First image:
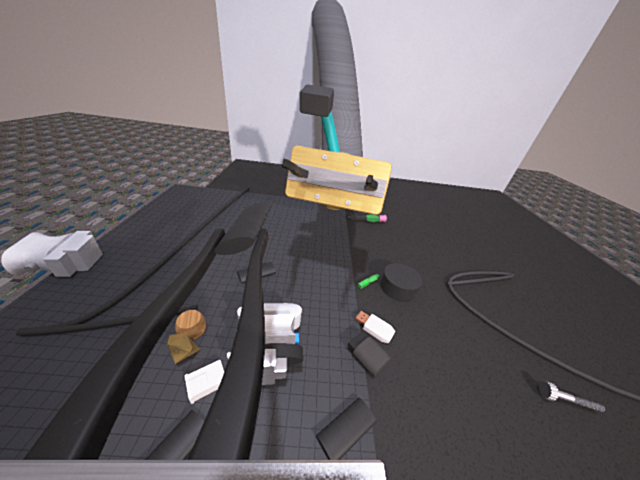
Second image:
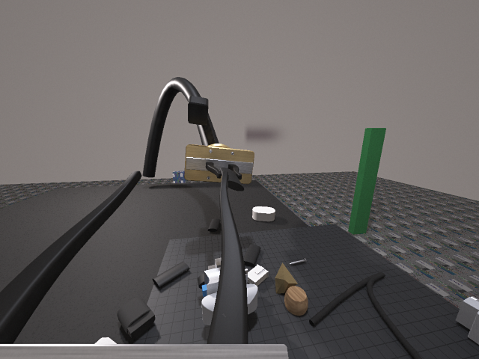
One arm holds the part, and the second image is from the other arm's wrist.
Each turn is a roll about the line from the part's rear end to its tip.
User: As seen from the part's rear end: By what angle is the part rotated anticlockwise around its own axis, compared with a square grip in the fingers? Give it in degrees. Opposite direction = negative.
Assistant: 19
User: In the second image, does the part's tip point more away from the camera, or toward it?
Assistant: toward
